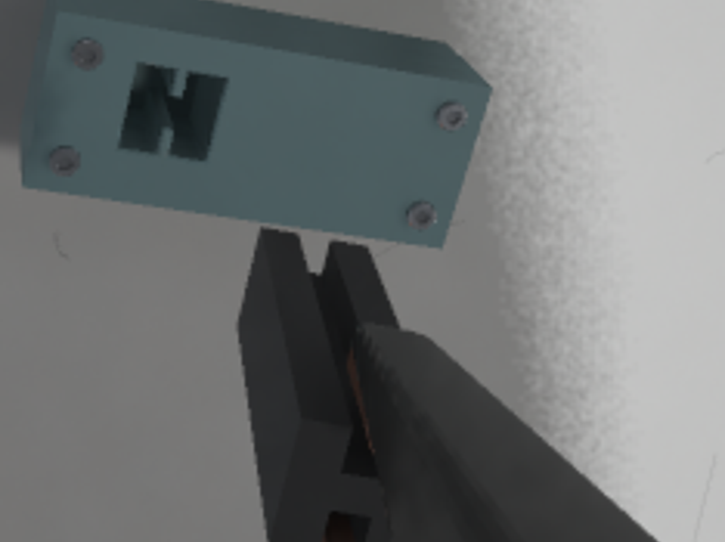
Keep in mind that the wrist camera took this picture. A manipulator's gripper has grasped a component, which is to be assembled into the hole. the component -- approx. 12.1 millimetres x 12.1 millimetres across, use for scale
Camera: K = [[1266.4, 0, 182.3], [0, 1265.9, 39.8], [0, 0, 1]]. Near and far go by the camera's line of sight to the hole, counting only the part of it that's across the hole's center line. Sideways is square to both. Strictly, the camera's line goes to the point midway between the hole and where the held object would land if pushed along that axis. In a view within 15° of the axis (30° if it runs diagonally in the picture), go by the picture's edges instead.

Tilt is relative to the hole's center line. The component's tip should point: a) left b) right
a

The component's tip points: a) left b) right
b

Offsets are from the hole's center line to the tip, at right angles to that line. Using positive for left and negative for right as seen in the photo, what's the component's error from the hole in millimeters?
-7.2 mm

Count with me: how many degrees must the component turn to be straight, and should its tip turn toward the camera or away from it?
5.3 degrees, toward the camera.

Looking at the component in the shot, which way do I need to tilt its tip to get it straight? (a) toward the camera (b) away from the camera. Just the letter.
a
